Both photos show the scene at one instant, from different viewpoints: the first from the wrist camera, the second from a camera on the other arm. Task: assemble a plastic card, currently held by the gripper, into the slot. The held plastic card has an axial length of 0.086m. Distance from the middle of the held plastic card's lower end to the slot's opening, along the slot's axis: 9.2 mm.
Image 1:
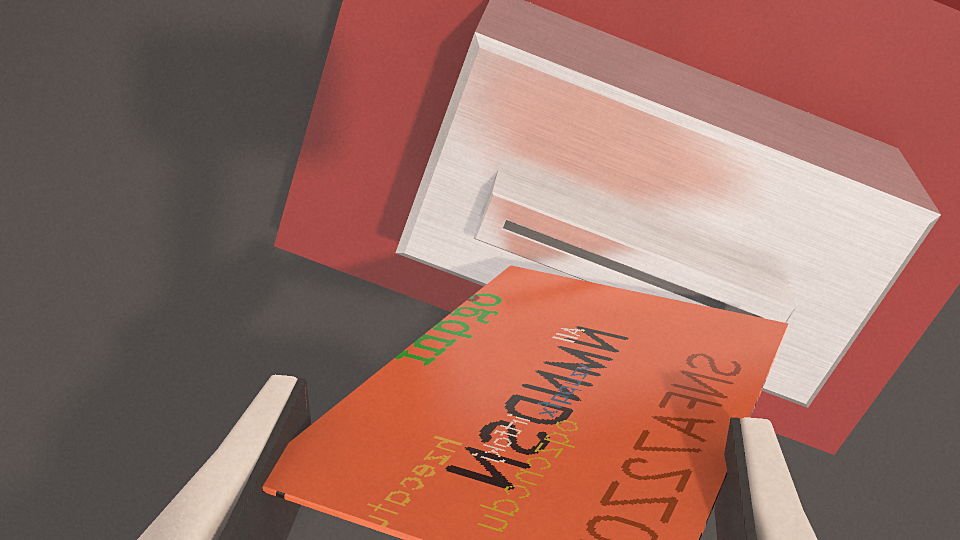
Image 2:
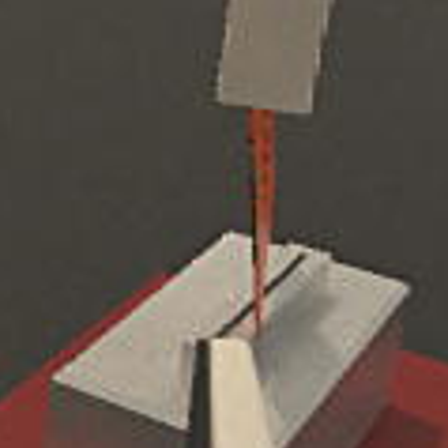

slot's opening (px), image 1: (634, 273)
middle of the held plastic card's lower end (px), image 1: (642, 294)
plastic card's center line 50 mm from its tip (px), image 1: (546, 410)
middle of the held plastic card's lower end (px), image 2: (265, 255)
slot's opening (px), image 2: (263, 293)
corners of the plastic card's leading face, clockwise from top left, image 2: (270, 186), (273, 186), (260, 334), (256, 334)
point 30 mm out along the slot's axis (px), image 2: (281, 176)
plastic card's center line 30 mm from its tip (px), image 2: (263, 154)
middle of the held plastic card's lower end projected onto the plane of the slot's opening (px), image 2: (260, 290)
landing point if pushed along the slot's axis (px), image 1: (641, 270)

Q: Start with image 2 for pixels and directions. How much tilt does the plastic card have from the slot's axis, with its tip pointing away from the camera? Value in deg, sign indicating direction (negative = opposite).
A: 18

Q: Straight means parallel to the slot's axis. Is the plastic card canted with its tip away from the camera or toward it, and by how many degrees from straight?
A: Tip away from the camera, 18°

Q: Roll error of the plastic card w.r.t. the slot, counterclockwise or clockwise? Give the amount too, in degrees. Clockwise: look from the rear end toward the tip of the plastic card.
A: counterclockwise, 19 deg

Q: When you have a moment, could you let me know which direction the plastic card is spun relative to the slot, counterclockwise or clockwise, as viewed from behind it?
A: Counterclockwise

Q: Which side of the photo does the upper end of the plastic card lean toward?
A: The left.

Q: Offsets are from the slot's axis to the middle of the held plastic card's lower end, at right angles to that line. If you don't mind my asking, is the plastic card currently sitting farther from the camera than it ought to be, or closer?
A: farther

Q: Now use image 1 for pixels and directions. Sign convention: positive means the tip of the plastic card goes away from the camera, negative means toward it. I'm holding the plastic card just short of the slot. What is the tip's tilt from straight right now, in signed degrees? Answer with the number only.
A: 10
